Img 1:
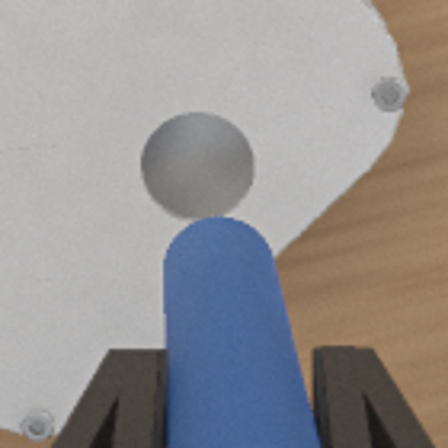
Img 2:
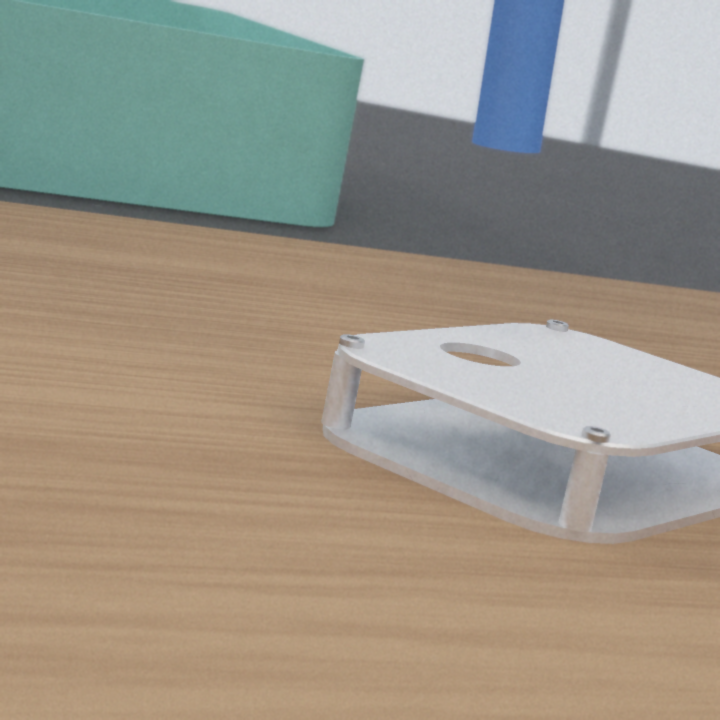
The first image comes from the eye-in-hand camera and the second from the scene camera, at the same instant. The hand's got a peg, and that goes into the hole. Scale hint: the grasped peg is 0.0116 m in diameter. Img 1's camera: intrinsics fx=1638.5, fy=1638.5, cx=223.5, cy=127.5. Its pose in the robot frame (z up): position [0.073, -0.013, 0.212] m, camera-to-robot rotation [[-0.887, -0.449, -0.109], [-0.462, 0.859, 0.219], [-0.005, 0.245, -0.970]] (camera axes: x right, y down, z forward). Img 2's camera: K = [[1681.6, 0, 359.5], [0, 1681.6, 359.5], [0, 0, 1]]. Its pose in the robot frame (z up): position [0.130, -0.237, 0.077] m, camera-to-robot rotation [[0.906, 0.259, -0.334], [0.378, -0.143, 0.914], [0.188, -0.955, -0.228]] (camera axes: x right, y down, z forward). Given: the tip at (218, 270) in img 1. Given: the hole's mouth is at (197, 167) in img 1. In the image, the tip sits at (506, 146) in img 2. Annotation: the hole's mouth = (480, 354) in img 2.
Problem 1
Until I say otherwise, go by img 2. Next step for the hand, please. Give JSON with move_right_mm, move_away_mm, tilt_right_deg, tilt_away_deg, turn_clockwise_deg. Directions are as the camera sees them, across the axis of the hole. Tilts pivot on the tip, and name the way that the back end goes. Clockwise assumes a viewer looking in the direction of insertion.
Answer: {"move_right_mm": 3.1, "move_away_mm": -0.4, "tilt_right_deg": 3, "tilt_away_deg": 1, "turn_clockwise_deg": 0}
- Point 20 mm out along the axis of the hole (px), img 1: (193, 215)
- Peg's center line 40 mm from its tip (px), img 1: (241, 433)
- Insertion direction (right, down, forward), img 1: [0.00, -0.24, 0.97]
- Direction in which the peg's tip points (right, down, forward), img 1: [-0.05, -0.24, 0.97]
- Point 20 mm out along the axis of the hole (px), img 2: (504, 241)
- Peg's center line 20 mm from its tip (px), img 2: (525, 27)
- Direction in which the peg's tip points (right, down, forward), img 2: [-0.14, 0.96, 0.24]
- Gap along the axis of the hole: 0.0358 m
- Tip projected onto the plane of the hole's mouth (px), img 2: (463, 350)
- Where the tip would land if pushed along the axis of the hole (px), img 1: (221, 175)
